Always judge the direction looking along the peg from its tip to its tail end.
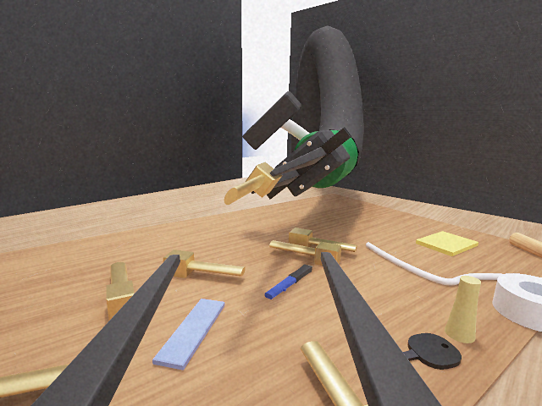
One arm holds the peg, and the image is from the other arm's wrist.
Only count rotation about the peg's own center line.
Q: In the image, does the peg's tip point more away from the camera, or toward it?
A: toward
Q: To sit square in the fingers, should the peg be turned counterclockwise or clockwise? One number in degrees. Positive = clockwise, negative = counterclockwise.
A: 14
